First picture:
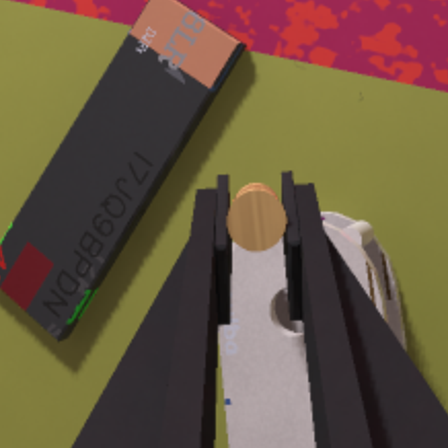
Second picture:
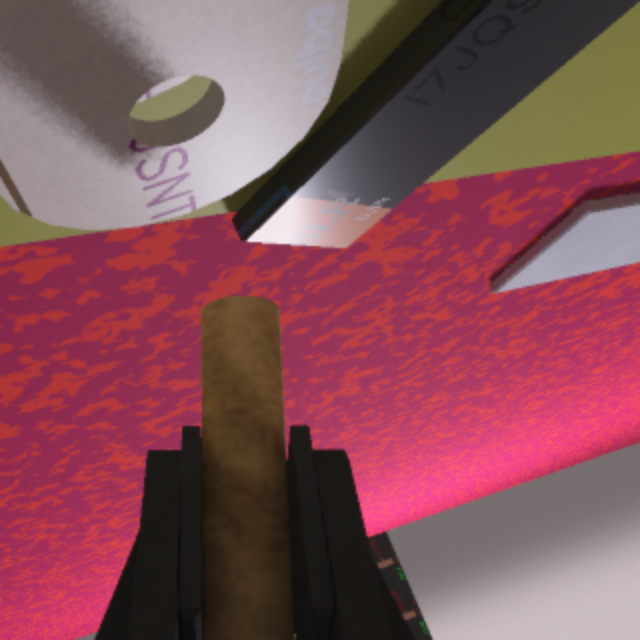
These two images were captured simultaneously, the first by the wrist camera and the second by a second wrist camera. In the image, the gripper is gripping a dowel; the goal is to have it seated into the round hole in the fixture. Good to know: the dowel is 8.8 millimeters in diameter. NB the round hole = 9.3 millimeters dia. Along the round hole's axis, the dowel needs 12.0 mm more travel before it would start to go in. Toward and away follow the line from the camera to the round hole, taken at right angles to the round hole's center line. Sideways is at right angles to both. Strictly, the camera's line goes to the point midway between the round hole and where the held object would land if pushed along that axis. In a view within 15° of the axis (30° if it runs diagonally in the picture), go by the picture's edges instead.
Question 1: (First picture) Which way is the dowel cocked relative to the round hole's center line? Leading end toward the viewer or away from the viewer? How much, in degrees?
Away, 18°
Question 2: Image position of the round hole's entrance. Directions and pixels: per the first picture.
(292, 311)
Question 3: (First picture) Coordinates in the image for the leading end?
(256, 206)
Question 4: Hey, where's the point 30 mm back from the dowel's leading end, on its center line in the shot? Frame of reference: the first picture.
(256, 217)
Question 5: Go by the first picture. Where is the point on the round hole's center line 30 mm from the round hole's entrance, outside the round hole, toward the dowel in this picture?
(240, 348)
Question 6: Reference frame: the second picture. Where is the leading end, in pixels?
(240, 312)
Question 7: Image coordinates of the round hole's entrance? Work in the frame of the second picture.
(176, 113)
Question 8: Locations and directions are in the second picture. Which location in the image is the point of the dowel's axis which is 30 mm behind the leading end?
(247, 594)
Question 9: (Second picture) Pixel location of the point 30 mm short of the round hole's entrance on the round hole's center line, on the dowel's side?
(299, 410)
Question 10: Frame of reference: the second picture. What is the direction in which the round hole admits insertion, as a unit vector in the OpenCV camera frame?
[-0.33, -0.88, 0.35]
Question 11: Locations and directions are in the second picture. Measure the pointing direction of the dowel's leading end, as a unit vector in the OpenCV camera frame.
[-0.01, -0.93, 0.37]
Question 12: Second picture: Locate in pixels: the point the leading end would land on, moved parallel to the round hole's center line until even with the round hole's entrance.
(204, 223)
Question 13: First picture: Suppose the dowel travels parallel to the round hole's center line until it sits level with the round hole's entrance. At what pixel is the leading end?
(275, 202)
